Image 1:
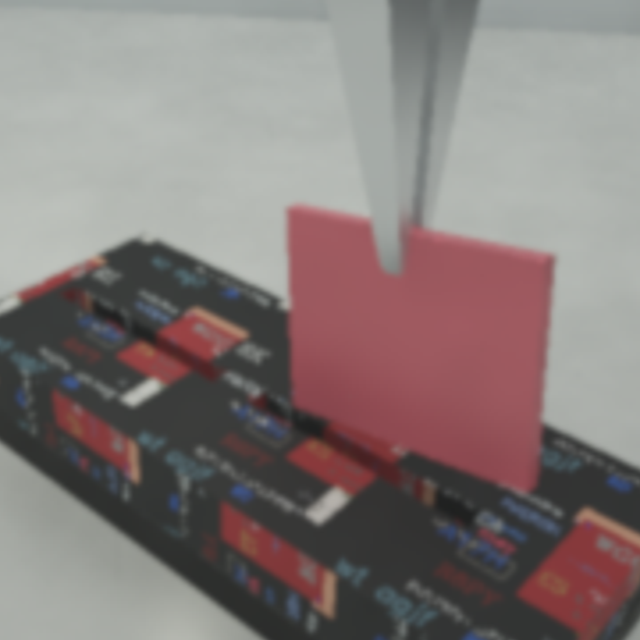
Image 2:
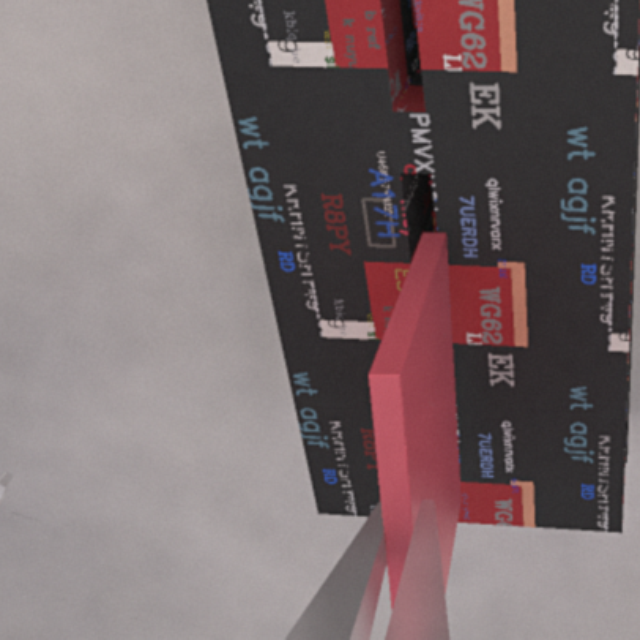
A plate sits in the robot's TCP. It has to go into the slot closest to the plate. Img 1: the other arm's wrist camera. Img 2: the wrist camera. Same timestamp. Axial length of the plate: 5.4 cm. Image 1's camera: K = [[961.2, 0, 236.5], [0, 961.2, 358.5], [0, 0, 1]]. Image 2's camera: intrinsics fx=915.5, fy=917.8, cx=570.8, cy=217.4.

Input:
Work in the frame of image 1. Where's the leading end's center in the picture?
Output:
(404, 442)
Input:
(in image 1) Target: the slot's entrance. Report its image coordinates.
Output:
(357, 454)
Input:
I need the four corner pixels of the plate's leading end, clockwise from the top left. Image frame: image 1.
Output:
(293, 406), (305, 399), (536, 485), (526, 494)
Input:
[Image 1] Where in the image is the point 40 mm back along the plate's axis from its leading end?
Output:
(407, 287)
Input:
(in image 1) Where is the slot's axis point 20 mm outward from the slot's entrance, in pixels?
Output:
(363, 390)
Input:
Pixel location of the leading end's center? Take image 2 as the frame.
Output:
(443, 374)
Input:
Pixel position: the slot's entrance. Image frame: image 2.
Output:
(430, 311)
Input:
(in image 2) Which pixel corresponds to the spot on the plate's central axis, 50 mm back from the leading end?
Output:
(404, 538)
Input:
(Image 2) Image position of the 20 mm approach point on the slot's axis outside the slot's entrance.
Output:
(409, 373)
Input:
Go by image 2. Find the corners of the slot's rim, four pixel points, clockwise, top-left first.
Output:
(400, 172), (431, 173), (456, 428), (430, 427)
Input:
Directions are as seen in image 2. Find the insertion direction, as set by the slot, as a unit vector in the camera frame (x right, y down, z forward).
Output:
[0.08, -0.52, 0.85]
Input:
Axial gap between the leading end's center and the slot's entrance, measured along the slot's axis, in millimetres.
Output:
7.8 mm
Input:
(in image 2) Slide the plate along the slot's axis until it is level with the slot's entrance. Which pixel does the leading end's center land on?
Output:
(450, 351)
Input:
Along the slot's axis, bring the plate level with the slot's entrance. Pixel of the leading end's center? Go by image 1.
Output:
(401, 466)
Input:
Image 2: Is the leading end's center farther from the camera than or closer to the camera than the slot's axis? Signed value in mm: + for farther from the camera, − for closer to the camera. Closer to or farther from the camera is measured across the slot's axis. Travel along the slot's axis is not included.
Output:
+9.1
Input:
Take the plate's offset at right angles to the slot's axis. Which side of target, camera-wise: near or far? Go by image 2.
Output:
Far.
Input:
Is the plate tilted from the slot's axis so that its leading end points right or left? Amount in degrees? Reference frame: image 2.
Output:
left, 2°
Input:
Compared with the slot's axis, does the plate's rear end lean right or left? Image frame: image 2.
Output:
right
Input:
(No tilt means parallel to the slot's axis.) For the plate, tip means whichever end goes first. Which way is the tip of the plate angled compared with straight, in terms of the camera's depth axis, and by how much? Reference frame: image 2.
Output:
Away from the camera, 10°
